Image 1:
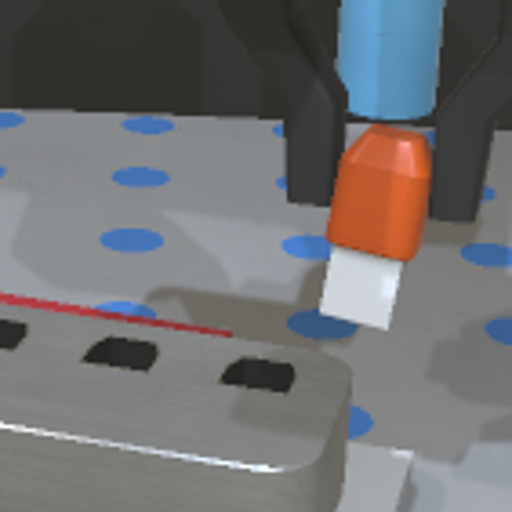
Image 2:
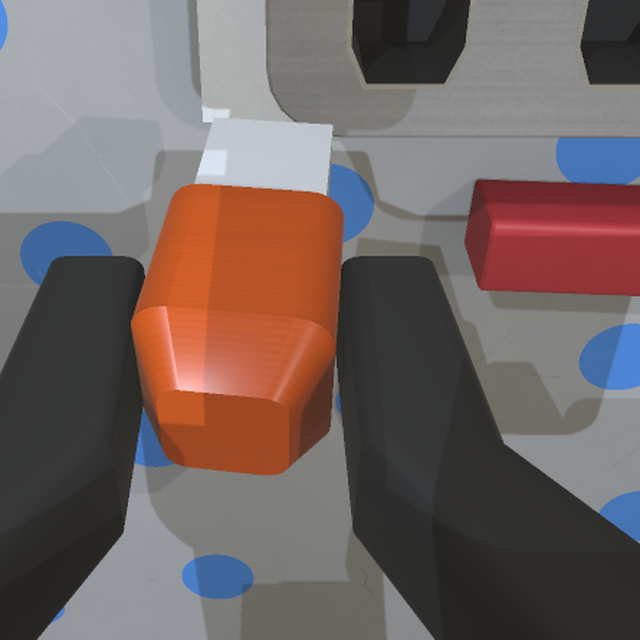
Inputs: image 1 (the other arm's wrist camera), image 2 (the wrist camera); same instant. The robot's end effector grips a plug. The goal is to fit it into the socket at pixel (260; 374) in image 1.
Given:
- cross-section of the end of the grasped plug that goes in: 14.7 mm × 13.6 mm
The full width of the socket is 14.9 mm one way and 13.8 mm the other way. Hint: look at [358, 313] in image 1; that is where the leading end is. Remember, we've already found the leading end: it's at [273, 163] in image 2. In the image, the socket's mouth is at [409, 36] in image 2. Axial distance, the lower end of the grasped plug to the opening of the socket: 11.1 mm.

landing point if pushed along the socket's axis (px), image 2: [274, 123]
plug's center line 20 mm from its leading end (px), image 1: [377, 223]
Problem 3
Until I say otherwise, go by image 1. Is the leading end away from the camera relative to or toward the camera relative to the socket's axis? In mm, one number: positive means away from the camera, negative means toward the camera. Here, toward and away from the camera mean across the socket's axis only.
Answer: 10
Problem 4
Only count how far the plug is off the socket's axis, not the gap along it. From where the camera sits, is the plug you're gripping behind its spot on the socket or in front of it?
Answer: Behind
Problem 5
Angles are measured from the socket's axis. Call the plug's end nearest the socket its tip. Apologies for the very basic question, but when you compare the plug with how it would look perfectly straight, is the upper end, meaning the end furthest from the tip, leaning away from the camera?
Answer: Yes
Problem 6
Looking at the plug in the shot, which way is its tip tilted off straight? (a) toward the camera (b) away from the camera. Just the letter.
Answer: a
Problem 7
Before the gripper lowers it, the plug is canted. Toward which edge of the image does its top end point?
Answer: Right
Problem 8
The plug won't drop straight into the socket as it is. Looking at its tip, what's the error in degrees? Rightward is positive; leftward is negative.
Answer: -7.1°
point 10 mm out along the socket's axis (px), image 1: [262, 330]
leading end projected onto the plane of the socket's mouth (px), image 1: [354, 360]
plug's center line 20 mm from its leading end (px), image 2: [252, 277]
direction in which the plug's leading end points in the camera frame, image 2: [0.12, -0.61, 0.79]
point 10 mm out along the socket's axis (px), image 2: [419, 67]
